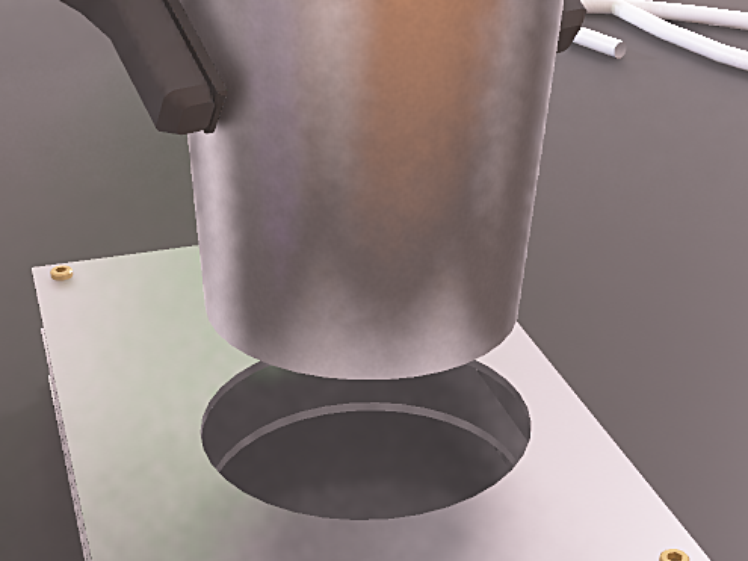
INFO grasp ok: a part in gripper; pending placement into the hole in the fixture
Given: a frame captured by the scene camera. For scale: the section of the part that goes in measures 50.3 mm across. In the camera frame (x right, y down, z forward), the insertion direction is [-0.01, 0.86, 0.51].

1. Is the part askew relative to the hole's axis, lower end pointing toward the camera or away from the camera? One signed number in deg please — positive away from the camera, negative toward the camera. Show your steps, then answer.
If it were straight, the part would be seen about 62° from end-on
It's seen about 63° from end-on
Its upper end leans 63 - 62 = 1° away from the camera, so its lower end points toward the camera
=> -1

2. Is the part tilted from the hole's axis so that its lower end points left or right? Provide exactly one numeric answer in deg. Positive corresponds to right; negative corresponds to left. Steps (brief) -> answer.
Lower end at (362, 301)
30 mm back along its center line: (366, 124)
If it were straight, that would be at (359, 125)
The difference has a component of 7.0 px right
At about 6.64 px/mm, that's 7.0 / 6.64 = 1.1 mm
Its upper end leans asin(1.1 / 30) = 2° that way, so its lower end points left
=> -2

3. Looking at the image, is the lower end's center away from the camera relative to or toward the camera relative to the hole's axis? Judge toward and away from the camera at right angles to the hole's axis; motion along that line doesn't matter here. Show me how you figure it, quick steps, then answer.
Lower end at (362, 301), hole at (366, 419)
Gap along the axis ≈ 22.2 mm
Pushed straight in, it lands at (364, 416)
Its miss has a component of 3.3 px away from the camera
Scale that way ≈ 3.22 px/mm
Offset = 3.3 / 3.22 = 1.0 mm
=> away

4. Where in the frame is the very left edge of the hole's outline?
(201, 423)

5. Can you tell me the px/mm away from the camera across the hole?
3.2

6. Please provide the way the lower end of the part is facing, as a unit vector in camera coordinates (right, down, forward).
[-0.04, 0.87, 0.49]
